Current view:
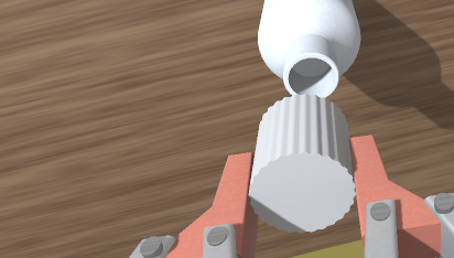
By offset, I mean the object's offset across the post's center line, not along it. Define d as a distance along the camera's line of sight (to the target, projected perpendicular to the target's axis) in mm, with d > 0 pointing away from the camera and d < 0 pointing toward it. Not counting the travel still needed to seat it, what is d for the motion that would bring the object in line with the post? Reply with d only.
6.4
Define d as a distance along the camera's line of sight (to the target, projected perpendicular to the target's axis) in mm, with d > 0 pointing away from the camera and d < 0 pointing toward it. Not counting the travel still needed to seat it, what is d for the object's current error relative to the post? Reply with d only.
-6.4
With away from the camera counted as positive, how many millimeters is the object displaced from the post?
-6.4 mm
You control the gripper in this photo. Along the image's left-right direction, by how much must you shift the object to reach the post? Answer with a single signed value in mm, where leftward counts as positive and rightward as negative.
-3.3 mm
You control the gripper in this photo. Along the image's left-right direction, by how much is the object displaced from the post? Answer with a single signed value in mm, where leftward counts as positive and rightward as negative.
+3.3 mm
